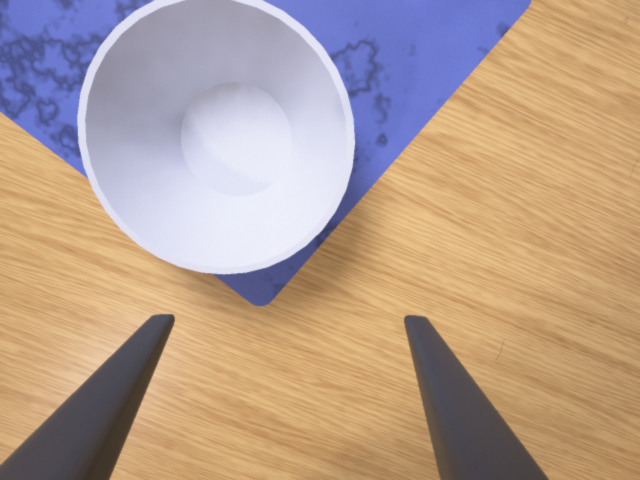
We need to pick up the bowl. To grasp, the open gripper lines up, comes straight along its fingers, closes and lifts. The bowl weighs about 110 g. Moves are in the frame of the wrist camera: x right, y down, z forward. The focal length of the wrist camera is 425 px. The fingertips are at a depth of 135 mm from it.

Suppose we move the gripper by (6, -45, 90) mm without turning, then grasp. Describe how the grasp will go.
It swings in the fingers, since they grip too far from its center of mass.

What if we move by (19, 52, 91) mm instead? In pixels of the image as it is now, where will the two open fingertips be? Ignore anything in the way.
(267, 383) and (405, 384)

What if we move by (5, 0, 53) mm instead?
(227, 295) and (392, 296)

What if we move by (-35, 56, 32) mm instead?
(112, 446) and (298, 447)

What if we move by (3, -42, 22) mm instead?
(202, 192) and (399, 193)
